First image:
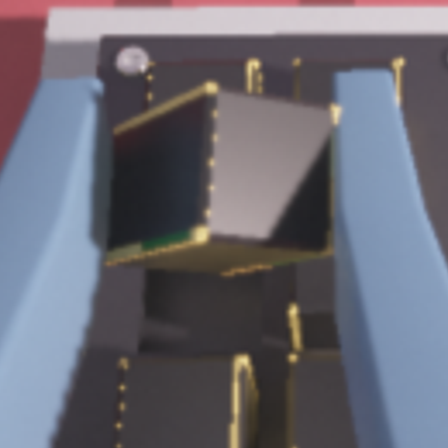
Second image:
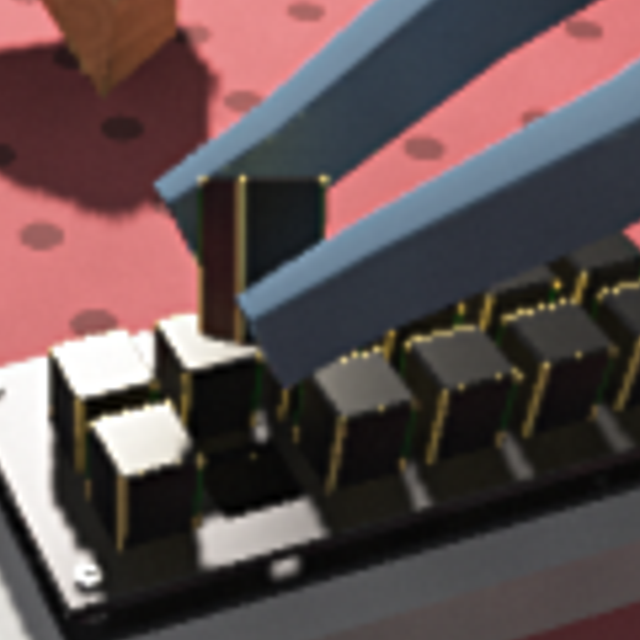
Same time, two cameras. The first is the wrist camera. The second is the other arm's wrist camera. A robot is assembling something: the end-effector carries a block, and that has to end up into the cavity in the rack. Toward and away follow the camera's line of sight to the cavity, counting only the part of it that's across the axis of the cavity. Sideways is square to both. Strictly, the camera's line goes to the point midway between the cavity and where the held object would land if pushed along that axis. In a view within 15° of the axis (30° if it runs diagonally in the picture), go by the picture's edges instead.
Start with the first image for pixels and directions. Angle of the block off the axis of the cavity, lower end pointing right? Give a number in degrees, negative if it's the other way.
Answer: -25

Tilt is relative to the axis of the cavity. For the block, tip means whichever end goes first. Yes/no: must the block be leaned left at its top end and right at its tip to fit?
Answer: yes

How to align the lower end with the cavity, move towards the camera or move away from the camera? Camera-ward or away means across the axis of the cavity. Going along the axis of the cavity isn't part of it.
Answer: Towards

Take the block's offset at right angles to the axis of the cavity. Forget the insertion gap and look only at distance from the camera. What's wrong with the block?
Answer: Too far from the camera.

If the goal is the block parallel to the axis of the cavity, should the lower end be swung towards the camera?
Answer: Yes

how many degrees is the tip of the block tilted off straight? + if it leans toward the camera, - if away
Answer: -24°

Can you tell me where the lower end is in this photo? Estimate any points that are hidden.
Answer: (168, 203)

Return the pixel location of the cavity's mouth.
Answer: (202, 291)

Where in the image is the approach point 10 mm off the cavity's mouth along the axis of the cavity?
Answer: (194, 269)

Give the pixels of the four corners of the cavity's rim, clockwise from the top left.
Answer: (146, 234), (264, 233), (261, 350), (136, 353)

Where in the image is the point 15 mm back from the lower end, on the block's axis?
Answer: (227, 184)

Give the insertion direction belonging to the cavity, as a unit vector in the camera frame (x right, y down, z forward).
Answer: [-0.06, 0.50, 0.86]

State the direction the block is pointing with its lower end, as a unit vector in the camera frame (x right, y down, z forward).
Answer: [-0.58, 0.26, 0.77]

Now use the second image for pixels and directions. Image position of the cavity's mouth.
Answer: (248, 478)

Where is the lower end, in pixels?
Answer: (260, 340)

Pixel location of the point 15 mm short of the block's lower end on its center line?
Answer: (261, 244)

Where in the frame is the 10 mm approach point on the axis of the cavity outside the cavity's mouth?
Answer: (252, 437)

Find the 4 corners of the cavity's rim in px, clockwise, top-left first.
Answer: (187, 459), (270, 437), (309, 497), (224, 521)

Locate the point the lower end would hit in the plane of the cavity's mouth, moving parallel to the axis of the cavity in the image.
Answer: (245, 482)

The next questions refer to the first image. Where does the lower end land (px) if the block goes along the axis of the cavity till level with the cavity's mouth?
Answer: (198, 285)
